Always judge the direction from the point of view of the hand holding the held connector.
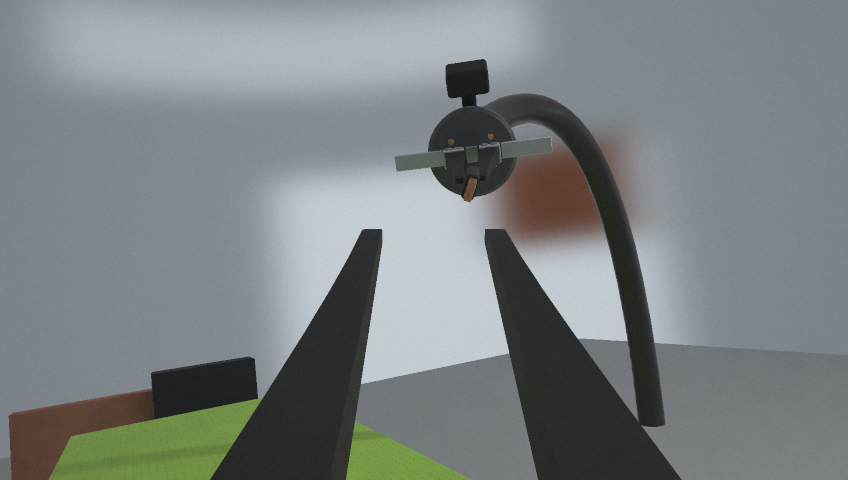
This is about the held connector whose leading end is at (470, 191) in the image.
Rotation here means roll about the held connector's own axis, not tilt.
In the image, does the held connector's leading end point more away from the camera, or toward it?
toward

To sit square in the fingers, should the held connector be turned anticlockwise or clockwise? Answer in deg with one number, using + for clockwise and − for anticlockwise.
24
